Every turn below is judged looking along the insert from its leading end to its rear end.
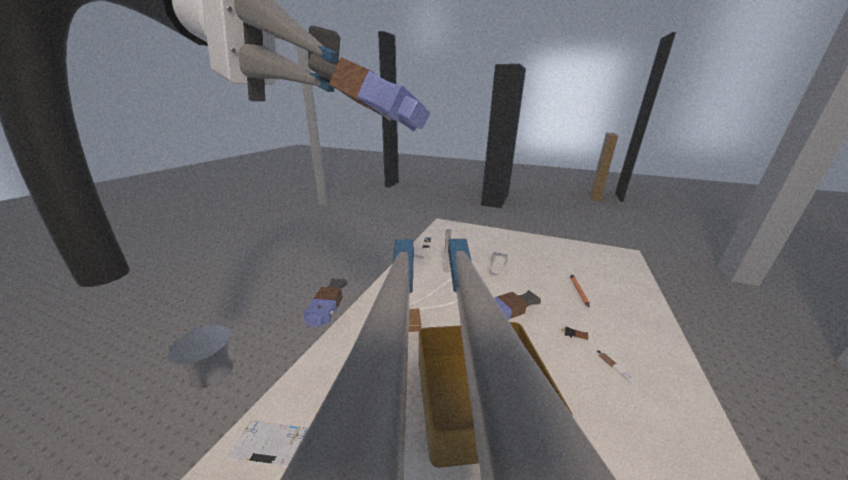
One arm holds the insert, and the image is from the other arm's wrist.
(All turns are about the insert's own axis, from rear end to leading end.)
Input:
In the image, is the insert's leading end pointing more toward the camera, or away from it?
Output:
Toward
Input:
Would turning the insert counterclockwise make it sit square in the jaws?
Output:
Yes
